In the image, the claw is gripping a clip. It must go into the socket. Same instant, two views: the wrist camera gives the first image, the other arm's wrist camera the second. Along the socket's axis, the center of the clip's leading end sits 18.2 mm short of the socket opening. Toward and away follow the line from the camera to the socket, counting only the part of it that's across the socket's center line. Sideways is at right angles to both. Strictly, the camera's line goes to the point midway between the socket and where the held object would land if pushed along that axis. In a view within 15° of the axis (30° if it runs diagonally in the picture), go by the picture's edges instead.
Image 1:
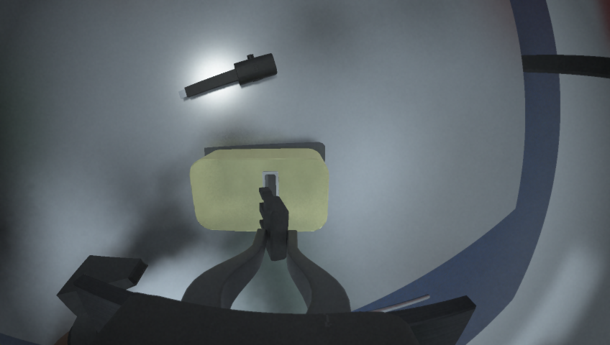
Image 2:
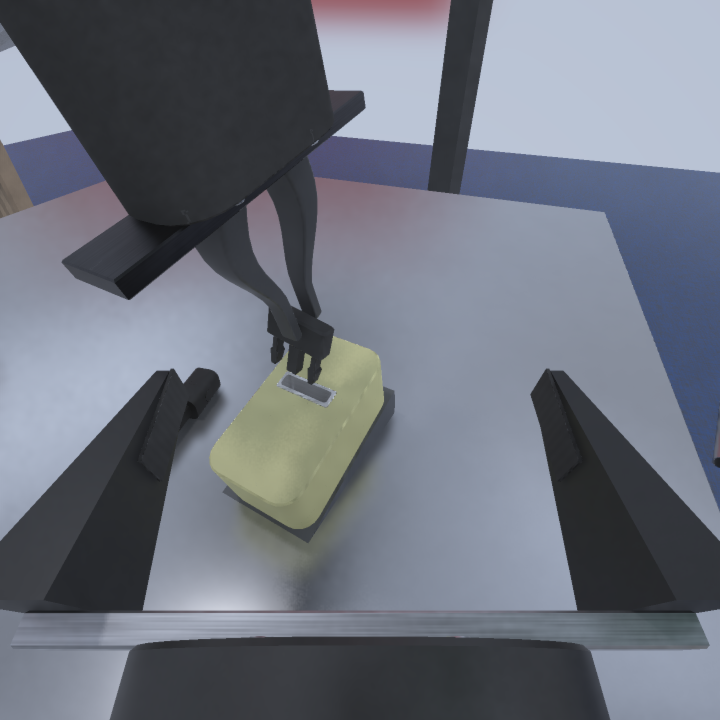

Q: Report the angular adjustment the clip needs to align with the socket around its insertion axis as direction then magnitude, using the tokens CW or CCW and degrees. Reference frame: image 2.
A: CCW 2
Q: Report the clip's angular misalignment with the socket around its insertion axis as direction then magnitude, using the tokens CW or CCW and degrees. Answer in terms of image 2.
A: CW 2
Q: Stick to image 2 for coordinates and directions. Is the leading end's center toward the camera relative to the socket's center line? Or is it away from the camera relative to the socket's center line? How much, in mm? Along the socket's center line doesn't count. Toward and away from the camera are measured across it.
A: 1.3 mm toward
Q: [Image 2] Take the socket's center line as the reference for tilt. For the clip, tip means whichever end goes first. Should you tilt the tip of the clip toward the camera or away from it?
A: away
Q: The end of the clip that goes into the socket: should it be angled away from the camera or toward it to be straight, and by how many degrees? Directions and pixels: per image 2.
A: Away from the camera, 7°
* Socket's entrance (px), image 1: (270, 195)
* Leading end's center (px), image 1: (263, 205)
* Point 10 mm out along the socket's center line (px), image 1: (269, 200)
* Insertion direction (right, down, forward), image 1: [-0.03, -0.25, 0.97]
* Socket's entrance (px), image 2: (305, 388)
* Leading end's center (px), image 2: (294, 370)
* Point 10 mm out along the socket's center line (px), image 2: (301, 376)
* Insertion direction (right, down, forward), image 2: [0.10, 0.61, 0.79]
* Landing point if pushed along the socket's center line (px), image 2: (302, 391)
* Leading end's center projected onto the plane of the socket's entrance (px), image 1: (267, 194)
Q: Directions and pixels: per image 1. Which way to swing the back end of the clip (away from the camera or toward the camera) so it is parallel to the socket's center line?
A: Toward
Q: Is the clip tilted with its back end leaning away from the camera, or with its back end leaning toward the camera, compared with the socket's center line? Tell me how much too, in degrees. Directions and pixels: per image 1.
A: 2 degrees away
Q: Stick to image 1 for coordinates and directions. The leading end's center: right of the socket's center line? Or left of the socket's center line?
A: Left
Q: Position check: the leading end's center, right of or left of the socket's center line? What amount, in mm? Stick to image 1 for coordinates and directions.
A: 2.4 mm left
